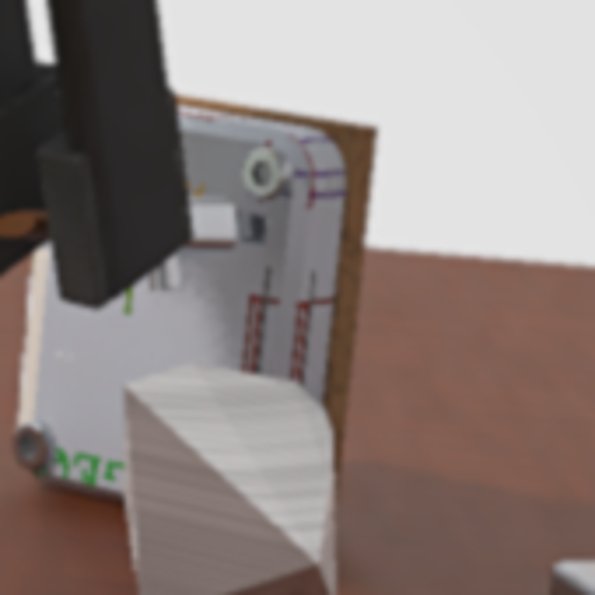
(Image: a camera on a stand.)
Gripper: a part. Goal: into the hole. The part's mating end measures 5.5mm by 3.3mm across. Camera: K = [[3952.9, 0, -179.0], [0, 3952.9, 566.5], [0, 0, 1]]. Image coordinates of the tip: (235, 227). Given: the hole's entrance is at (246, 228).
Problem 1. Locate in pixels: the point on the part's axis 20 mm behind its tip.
(137, 226)
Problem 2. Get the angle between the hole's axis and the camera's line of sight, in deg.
36
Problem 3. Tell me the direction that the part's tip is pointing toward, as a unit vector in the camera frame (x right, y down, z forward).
[0.69, -0.05, 0.72]
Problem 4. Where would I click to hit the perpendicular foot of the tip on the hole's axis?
(227, 229)
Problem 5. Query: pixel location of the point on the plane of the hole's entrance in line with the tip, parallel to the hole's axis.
(253, 226)
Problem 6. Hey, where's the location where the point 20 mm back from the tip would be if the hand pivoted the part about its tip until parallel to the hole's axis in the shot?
(141, 235)
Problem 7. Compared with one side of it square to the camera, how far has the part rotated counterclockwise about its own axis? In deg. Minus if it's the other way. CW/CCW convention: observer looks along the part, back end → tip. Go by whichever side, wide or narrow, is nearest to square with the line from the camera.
8
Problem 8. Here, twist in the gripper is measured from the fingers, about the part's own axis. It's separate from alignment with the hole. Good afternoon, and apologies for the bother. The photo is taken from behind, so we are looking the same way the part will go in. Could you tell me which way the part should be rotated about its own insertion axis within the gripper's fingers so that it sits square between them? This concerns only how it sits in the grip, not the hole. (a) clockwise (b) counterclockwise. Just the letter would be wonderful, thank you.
a
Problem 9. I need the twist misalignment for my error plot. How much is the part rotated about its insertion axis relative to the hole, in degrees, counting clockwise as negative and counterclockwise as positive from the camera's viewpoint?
16°
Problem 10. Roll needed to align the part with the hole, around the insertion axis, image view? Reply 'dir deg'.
cw 16
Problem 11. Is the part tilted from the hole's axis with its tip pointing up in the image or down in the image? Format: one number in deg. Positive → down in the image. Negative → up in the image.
3
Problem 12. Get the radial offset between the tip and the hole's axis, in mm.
1.2
